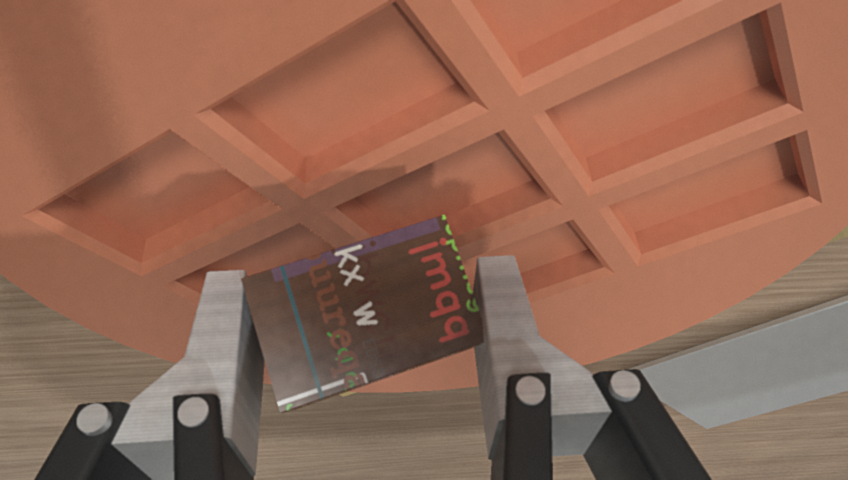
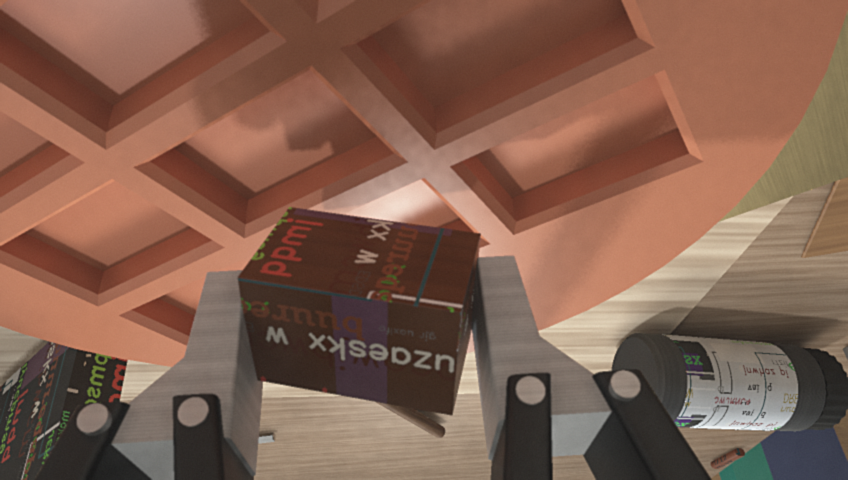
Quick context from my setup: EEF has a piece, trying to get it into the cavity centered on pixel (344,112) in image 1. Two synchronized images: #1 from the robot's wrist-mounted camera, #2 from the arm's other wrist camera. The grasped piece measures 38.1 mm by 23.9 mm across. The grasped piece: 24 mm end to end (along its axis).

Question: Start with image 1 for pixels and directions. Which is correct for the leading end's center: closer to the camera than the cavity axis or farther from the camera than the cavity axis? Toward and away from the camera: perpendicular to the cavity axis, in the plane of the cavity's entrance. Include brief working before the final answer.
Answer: Image 1: leading end at (346, 258), cavity at (344, 112)
Image 2: leading end at (383, 269), cavity at (378, 247)
Let g be the gap along the axis, d the offset away from image 1's camera, and s the offset to the right in image 1
s ≈ 0.3 mm
In image 1 it looks 28.1 mm out along the axis: 0.71 g + 0.71 d = 28.1
In image 2 it looks 4.6 mm out along the axis: 0.83 g - 0.56 d - 0.03 s = 4.6
Solving: g = 19.3 mm, d = 20.3 mm
Final answer: Farther
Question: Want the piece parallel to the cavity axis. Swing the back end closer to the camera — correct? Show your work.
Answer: If it were straight, the piece would be seen about 57° from end-on
It's seen about 79° from end-on
Its back end leans 79 - 57 = 22° farther from the camera, so its leading end points closer to the camera
Final answer: Yes
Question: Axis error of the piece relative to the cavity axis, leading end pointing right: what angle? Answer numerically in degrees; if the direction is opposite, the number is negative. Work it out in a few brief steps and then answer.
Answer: Leading end at (346, 258)
20 mm back along its center line: (378, 356)
If it were straight, that would be at (347, 351)
The difference has a component of 32.0 px right
At about 5.41 px/mm, that's 32.0 / 5.41 = 5.9 mm
Its back end leans asin(5.9 / 20) = 17° that way, so its leading end points left
Final answer: -17
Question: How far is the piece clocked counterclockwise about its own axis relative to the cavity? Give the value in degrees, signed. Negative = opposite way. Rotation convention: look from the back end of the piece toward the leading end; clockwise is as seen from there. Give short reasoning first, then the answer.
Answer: Across its leading end, its midline runs from (251, 288) to (437, 229)
Matched to the cavity, that would run from (273, 291) to (428, 221)
So it's rolled about 32° clockwise
Final answer: -32
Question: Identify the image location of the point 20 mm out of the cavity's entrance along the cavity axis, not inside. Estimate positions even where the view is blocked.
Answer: (344, 196)
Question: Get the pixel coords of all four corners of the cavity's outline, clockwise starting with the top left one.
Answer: (209, 116), (396, 8), (475, 109), (305, 190)
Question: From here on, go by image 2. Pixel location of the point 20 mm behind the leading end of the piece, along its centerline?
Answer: (355, 333)
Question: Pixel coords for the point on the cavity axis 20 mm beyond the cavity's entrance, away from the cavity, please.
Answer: (381, 320)
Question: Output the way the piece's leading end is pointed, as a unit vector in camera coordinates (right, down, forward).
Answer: [0.20, -0.53, 0.82]
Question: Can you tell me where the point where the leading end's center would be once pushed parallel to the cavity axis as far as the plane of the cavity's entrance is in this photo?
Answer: (380, 194)
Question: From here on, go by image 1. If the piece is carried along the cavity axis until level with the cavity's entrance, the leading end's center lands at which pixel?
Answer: (346, 182)
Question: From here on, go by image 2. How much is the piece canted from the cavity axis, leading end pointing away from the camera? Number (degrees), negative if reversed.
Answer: 22
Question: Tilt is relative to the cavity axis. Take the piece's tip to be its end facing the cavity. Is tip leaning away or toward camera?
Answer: away
